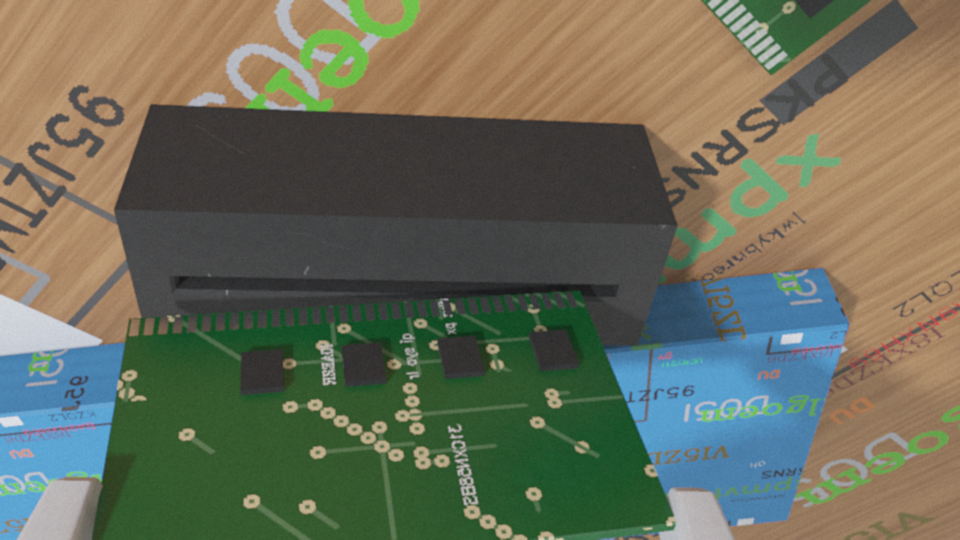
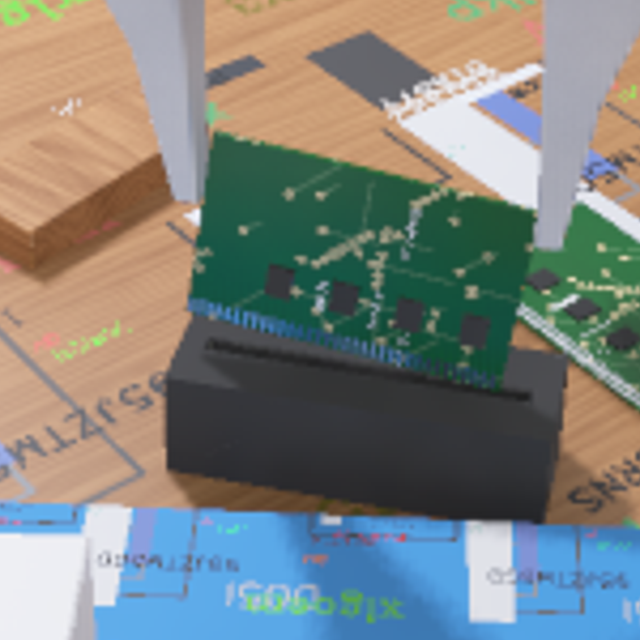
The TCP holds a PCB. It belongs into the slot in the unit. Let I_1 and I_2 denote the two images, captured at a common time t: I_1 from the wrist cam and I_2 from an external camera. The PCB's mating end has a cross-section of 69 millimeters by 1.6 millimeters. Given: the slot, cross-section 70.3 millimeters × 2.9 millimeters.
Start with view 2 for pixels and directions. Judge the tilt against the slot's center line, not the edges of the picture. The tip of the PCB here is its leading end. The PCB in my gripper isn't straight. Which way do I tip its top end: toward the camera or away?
Toward the camera.
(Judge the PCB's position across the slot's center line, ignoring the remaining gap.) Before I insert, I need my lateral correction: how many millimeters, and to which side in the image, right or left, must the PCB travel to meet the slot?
6 mm, right
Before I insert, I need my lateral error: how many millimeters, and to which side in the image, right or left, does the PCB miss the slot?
6 mm, left
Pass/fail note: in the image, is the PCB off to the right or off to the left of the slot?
Off to the left
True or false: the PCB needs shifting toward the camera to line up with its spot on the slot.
True
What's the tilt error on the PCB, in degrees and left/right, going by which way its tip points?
7° left
